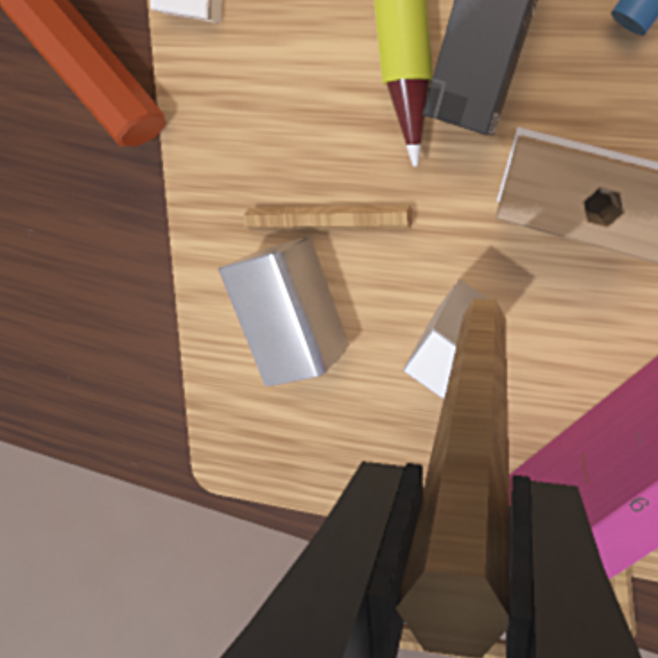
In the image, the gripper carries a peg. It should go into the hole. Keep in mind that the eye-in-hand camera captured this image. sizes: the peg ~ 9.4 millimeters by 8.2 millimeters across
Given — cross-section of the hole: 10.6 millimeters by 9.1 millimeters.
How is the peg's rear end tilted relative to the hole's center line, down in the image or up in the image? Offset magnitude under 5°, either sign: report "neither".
neither
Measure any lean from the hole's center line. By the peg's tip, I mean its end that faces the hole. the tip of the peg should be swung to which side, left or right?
right
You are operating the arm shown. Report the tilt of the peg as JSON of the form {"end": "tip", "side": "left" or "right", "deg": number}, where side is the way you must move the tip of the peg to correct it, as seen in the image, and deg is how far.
{"end": "tip", "side": "right", "deg": 4}
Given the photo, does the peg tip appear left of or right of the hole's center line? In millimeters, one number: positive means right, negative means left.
-27.4
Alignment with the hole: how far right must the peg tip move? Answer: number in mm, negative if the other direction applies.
27.4
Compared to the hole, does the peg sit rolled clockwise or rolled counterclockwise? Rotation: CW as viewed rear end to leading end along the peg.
counterclockwise
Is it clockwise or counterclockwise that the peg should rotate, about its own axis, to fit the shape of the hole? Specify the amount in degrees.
clockwise, 13°
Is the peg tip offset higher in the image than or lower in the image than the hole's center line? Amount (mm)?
lower, 20.1 mm
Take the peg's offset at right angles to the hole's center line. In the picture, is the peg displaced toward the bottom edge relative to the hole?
Yes
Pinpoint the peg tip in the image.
(484, 316)
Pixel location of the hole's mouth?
(603, 207)
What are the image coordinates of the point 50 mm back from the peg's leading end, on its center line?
(468, 470)
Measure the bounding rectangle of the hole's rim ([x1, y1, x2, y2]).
[584, 188, 623, 226]
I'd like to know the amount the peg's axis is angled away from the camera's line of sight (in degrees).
21°
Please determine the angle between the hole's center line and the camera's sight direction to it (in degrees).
12°
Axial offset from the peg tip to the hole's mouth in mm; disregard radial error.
Can't tell exactly when looking along the axis: probably 26 to 39 mm. A look from the side would help.
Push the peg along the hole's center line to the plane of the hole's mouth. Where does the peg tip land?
(494, 277)
